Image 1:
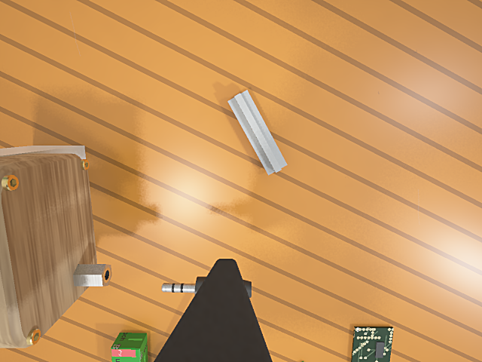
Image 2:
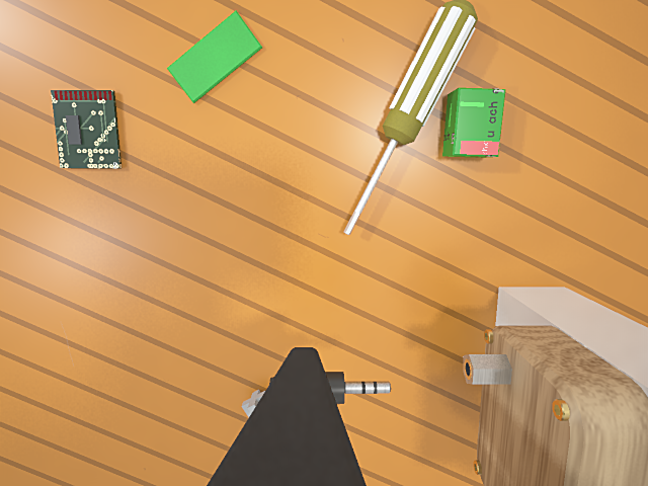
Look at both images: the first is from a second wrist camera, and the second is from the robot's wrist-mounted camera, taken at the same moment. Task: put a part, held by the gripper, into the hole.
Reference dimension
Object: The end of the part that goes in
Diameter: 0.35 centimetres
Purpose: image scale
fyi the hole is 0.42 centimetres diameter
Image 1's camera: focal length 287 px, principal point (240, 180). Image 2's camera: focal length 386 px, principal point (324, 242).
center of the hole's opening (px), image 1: (106, 275)
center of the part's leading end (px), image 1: (162, 287)
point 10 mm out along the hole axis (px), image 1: (129, 275)
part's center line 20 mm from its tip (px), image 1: (211, 288)
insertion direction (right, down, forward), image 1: [-1.00, 0.00, 0.00]
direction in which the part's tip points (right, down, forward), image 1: [-1.00, -0.01, 0.03]
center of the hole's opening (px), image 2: (467, 369)
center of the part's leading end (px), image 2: (390, 387)
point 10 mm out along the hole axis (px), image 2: (437, 369)
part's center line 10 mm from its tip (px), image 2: (357, 387)
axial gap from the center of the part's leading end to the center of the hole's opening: 27 mm
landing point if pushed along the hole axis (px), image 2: (480, 387)
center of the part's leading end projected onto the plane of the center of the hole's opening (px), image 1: (95, 287)
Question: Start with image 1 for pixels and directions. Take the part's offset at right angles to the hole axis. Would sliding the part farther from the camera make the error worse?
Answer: No
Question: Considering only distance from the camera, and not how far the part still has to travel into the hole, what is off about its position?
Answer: It is too close to the camera
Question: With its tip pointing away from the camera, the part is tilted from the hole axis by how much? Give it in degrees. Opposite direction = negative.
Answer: 1
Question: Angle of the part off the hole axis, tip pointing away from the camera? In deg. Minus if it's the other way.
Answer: 1
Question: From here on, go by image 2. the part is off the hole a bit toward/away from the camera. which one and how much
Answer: toward, 9 mm
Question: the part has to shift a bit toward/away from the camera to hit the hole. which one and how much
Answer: away, 9 mm
